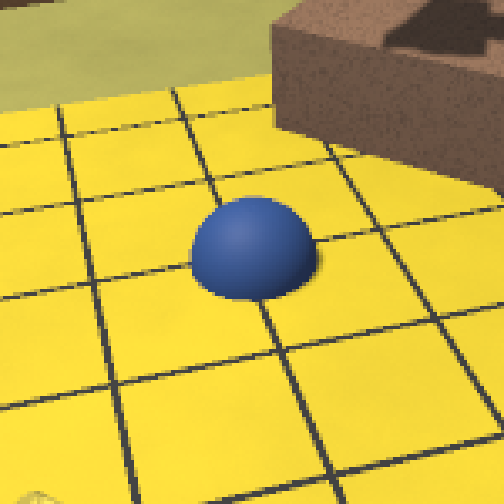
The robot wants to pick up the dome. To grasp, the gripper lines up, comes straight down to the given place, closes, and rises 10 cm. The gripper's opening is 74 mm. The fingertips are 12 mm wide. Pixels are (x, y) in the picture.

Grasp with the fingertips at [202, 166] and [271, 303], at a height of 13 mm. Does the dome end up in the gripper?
No
